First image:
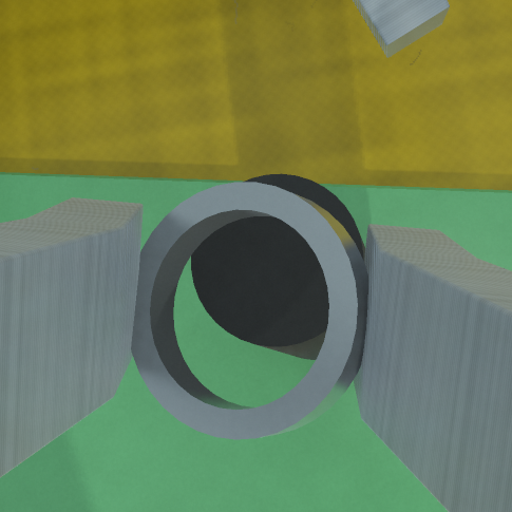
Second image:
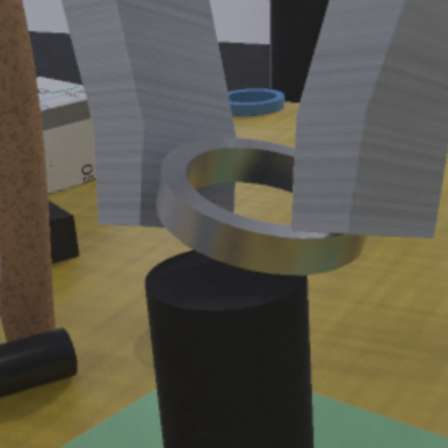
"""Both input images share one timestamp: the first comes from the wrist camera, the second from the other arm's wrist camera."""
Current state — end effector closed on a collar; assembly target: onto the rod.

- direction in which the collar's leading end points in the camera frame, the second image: [-0.22, 0.84, 0.49]
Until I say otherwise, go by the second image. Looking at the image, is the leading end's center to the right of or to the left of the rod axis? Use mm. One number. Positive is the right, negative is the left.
5.9
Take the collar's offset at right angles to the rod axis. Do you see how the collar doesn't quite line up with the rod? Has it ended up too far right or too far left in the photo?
It's ended up too far right.
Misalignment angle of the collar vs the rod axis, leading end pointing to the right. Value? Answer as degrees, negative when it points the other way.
-13
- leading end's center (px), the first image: [256, 310]
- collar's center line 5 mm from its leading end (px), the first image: [240, 308]
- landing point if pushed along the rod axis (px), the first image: [264, 314]
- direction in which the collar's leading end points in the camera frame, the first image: [0.41, 0.14, 0.90]
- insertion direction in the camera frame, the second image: [0.02, 0.91, 0.41]
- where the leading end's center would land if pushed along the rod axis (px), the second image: [264, 259]
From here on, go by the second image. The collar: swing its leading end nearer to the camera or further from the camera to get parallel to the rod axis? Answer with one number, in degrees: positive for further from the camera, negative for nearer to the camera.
-8
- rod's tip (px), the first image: [275, 258]
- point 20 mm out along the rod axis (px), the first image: [251, 236]
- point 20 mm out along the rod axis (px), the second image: [216, 145]
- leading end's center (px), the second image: [262, 220]
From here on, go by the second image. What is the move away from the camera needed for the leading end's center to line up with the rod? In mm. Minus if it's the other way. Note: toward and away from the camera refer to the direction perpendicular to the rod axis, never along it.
-5.2
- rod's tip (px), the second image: [226, 274]
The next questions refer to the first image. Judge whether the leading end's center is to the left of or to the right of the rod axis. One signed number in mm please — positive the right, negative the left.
-1.6
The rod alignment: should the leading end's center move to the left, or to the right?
right
